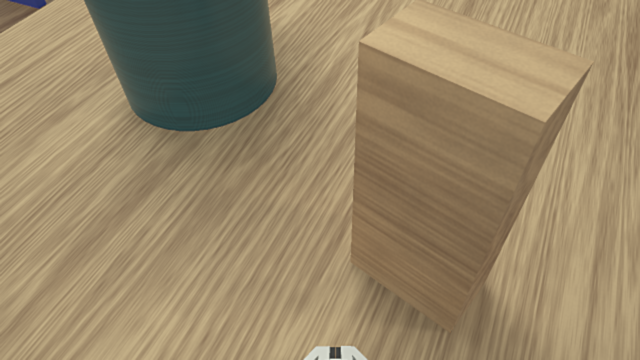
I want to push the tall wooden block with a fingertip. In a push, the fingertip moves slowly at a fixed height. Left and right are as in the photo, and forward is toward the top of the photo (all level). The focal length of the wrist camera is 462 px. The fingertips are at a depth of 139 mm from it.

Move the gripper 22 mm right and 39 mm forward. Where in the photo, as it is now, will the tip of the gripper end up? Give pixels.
(394, 244)

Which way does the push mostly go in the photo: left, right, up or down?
up

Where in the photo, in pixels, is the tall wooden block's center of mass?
(436, 191)

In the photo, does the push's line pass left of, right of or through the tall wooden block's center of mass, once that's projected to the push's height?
Left of it

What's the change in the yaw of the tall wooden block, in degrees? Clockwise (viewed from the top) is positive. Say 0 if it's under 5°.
25

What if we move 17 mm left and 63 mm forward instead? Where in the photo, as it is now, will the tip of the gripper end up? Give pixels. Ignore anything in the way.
(287, 194)
